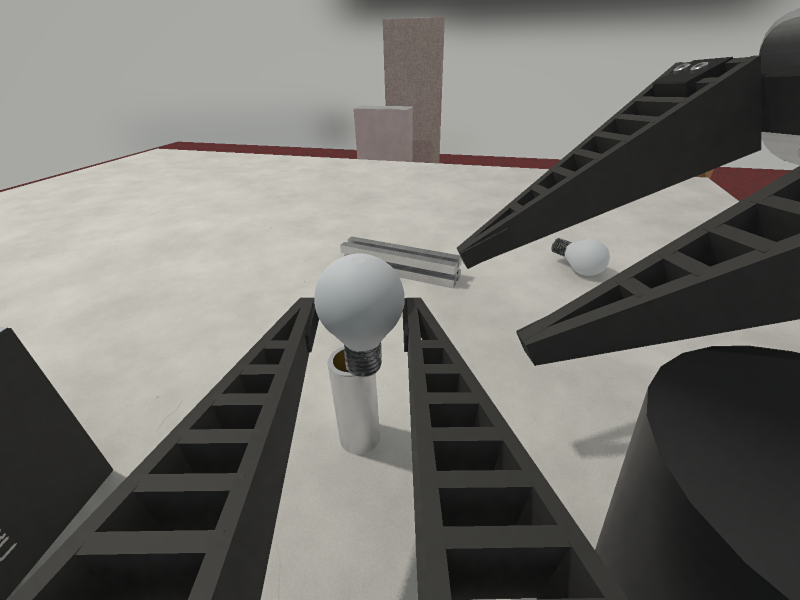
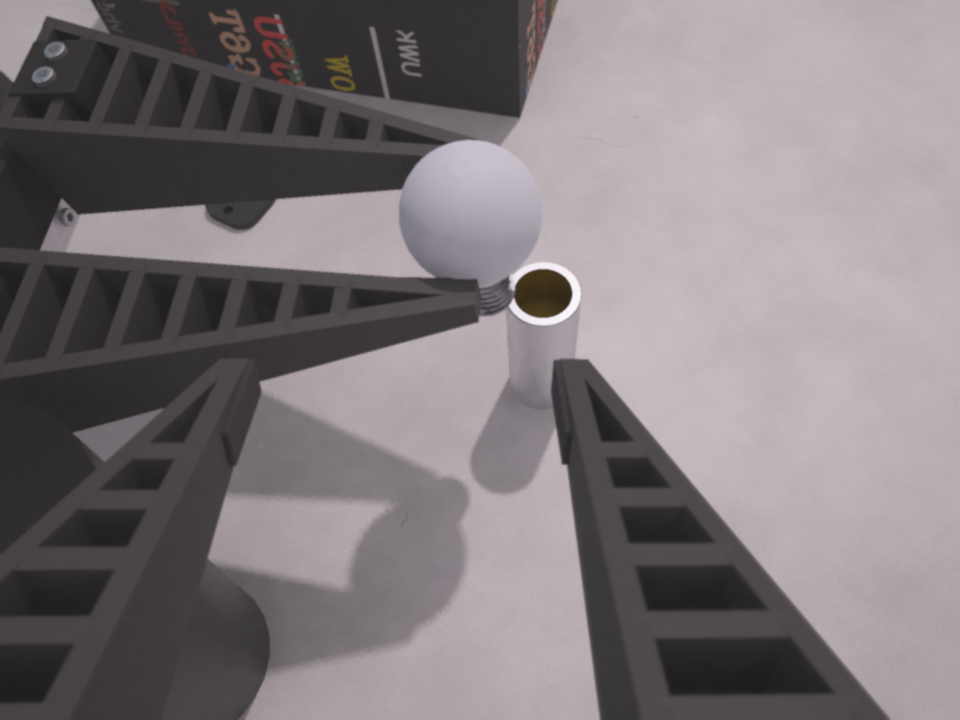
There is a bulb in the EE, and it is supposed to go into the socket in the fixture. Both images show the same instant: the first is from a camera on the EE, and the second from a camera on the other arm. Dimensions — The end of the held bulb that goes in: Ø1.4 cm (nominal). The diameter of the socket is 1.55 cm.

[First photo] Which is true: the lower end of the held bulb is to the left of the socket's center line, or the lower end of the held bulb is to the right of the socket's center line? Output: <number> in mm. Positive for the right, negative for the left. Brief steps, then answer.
Bottom at (363,364), socket at (351,359)
Gap along the axis ≈ 9.2 mm
Pushed straight in, it lands at (365,381)
Its miss has a component of 12.0 px to the right
Scale that way ≈ 2.45 px/mm
Offset = 12.0 / 2.45 = 4.9 mm
So: +4.9
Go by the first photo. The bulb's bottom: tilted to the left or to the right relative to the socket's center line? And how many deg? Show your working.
Bottom at (363,364)
30 mm back along its center line: (360,302)
If it were straight, that would be at (357,299)
The difference has a component of 2.0 px to the right
At about 2.96 px/mm, that's 2.0 / 2.96 = 0.7 mm
Its upper end leans asin(0.7 / 30) = 1° that way, so its bottom points to the left
So: 1 degree left
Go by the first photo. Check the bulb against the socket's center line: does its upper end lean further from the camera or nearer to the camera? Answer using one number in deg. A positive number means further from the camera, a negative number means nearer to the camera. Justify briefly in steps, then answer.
If it were straight, the bulb would be seen about 47° from end-on
It's seen about 44° from end-on
Its upper end leans 47 - 44 = 3° nearer to the camera, so its bottom points further from the camera
So: -3
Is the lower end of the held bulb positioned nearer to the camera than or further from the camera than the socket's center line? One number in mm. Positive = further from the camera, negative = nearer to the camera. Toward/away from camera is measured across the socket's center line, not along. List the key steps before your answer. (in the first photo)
The first photo: bottom at (363,364), socket at (351,359)
The second photo: bottom at (487,293), socket at (543,293)
Let g be the gap along the axis, d the offset away from the first photo's camera, and s the offset to the right in the first photo
s ≈ 4.9 mm
In the first photo it looks -2.7 mm out along the axis: 0.75 g + 0.66 d - 0.01 s = -2.7
In the second photo it looks -13.6 mm across the axis (right is positive): 0.99 d + 0.11 s = -13.6
Solving: g = 9.0 mm, d = -14.3 mm
So: -14.3
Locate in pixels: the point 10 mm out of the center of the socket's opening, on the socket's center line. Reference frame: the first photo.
(348,341)
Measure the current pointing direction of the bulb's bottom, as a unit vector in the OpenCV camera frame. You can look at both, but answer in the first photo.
[-0.02, 0.80, 0.60]
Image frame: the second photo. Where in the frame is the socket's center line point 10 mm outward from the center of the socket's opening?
(543,271)
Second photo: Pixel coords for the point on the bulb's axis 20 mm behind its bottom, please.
(477,246)
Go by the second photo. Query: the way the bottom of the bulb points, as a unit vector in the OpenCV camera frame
[0.12, 0.44, 0.89]
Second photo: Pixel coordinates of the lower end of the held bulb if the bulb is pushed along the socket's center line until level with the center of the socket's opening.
(489,313)
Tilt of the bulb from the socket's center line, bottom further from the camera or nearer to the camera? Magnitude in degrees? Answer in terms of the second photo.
1 degree further
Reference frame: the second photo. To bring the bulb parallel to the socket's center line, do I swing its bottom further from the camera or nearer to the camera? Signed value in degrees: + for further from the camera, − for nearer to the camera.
-1
